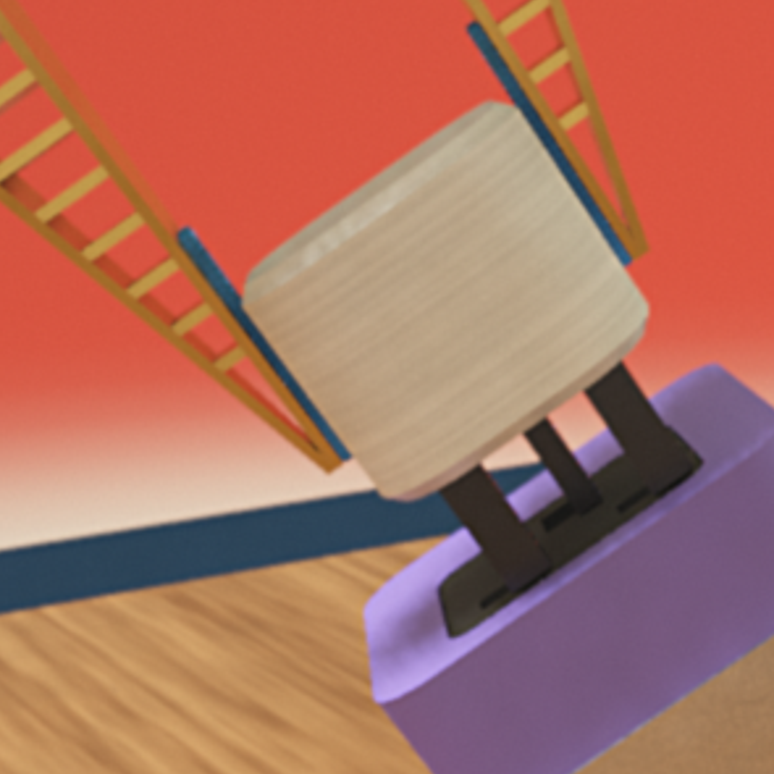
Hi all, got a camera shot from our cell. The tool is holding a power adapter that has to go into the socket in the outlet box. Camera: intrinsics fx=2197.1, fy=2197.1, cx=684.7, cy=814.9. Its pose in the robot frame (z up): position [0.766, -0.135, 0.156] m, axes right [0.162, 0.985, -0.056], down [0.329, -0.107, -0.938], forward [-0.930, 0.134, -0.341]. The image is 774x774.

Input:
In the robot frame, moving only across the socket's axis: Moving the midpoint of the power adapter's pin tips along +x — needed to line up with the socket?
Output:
no
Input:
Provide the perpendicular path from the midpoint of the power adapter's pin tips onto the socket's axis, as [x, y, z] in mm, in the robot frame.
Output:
[-5.6, -4.0, -2.3]
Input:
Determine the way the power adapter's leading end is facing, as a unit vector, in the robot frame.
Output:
[0.01, 0.51, -0.86]
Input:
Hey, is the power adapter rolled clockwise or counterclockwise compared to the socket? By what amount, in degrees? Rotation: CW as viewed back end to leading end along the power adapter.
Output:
clockwise, 1 deg
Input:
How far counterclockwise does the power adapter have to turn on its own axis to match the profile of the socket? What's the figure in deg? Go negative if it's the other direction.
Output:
+1
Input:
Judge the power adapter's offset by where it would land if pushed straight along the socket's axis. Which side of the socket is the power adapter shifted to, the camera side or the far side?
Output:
The camera side, 5.7 mm.
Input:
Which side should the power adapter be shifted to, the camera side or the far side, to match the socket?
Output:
The far side, 5.7 mm.
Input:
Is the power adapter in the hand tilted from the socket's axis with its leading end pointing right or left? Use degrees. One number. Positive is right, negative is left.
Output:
0
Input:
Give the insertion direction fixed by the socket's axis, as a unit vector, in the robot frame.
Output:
[0.00, 0.50, -0.86]
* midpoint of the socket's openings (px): [563, 527]
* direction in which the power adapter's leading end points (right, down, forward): [0.55, 0.76, 0.35]
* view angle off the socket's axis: 77 deg
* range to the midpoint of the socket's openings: 30.1 cm
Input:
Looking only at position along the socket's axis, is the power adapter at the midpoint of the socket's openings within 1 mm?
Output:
yes
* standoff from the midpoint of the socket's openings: 0.3 mm
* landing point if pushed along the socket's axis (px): [596, 516]
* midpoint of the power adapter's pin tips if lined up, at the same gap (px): [562, 526]
